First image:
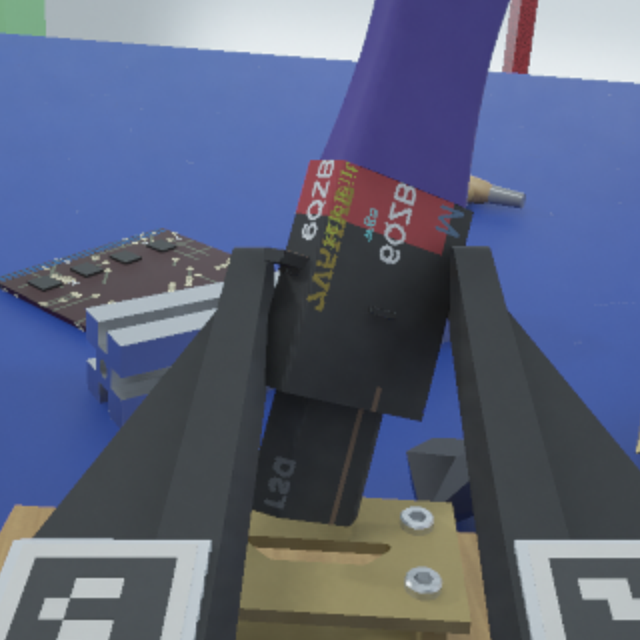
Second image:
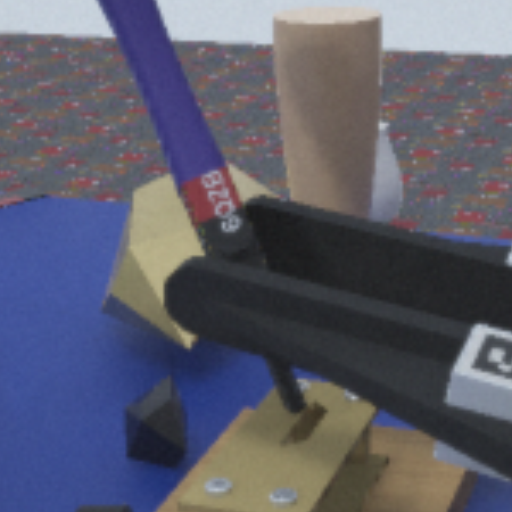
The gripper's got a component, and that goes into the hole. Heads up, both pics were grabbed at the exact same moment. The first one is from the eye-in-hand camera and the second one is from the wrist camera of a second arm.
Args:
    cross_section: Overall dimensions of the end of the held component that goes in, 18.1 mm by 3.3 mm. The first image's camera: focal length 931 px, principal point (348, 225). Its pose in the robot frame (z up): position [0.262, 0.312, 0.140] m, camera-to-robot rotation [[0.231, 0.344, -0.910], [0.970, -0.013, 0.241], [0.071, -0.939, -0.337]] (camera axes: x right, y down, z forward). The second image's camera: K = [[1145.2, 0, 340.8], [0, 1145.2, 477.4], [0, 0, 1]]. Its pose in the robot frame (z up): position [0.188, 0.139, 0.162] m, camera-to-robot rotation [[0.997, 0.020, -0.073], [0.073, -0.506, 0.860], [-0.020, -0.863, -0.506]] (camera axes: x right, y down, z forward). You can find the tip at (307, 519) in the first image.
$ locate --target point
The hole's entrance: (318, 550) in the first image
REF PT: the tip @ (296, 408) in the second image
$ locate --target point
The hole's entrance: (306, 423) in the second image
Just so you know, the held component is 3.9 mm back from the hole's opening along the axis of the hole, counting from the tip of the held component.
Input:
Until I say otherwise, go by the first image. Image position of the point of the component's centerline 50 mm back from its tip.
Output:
(401, 158)
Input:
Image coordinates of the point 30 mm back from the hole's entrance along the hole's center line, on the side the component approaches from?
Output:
(333, 347)
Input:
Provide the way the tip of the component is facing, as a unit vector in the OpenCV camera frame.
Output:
[-0.25, 0.96, -0.12]
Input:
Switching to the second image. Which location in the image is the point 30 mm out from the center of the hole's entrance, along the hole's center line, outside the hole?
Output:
(301, 278)
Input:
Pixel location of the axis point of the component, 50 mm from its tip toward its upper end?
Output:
(194, 161)
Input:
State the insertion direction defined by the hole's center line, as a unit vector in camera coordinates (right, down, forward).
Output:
[0.02, 0.86, 0.51]
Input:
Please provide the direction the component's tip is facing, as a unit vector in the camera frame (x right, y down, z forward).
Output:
[0.38, 0.91, 0.17]
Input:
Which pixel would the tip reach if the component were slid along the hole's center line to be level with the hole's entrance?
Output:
(297, 426)
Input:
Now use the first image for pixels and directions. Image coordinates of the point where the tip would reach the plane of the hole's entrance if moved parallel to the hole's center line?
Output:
(306, 543)
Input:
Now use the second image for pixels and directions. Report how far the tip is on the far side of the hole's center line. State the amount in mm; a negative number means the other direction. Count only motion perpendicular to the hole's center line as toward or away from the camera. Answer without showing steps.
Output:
-1.1
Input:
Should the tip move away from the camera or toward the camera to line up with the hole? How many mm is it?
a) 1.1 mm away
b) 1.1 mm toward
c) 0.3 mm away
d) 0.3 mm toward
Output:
a
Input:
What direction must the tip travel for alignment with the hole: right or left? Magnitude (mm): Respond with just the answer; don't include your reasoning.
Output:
Right, 1.8 mm
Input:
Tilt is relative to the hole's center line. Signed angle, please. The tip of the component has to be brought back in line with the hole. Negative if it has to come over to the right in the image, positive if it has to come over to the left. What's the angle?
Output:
20.1°
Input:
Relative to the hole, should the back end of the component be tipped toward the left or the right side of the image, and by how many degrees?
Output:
Toward the right side, 20.1 degrees
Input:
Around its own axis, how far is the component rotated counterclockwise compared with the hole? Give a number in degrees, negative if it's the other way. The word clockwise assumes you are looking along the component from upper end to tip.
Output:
30.8
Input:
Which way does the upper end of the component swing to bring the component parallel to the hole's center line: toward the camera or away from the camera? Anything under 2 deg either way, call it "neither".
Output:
Toward
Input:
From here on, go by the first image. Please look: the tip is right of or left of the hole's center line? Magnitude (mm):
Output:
Left, 1.7 mm
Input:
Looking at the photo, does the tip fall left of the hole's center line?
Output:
Yes
